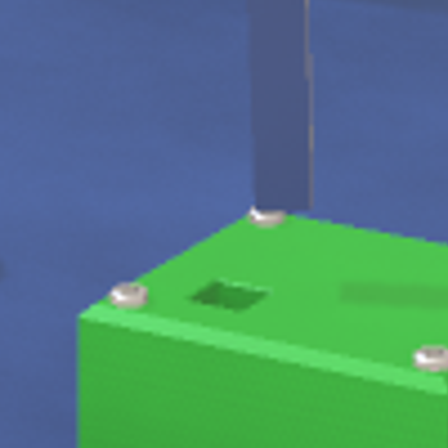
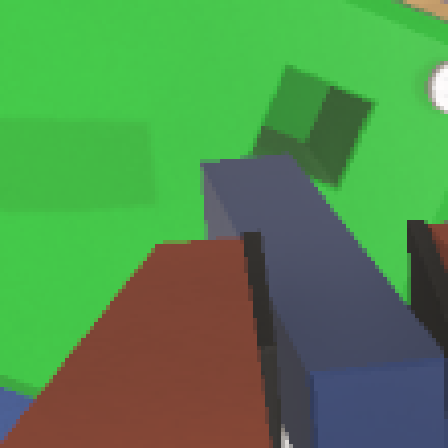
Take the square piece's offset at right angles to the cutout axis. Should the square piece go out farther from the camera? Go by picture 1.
No

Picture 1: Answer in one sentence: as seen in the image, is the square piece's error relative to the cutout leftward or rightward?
Its error is rightward.

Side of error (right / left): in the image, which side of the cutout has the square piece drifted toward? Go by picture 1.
Right

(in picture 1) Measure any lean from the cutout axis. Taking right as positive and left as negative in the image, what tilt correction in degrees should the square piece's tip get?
-3°

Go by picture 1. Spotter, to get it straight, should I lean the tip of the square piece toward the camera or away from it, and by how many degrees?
Away from the camera, 2°

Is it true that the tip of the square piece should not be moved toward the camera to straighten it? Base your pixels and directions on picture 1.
Yes

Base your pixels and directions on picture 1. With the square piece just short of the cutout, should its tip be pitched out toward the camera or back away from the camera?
Back away from the camera
